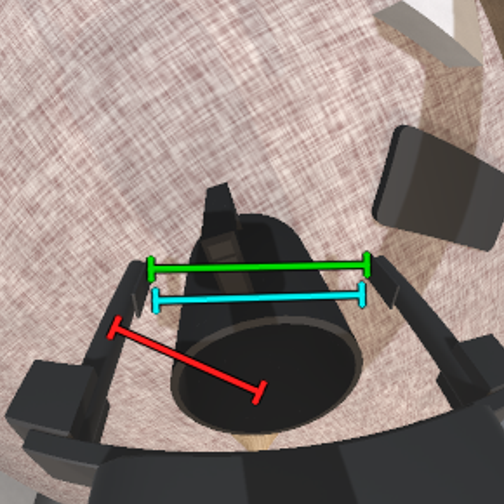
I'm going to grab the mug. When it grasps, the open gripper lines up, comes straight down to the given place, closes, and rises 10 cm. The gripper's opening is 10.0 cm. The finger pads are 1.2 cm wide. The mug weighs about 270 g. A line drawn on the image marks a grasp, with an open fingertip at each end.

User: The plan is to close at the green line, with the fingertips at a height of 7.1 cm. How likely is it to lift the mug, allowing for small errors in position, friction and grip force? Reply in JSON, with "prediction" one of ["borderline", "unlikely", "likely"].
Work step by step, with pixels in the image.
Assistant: Open fingertips: (151, 269) and (366, 264)
Way in: clear.
The fingers overlap it by 3.3 cm from their tips.
Width at the pads: 4.1 cm
Once gripped, the pads press on it head-on.
Weight: about 270 g
Center of mass: (253, 300), 3.5 cm horizontally from the middle of where it's gripped
The pads can hold that.
Answer: {"prediction": "likely"}
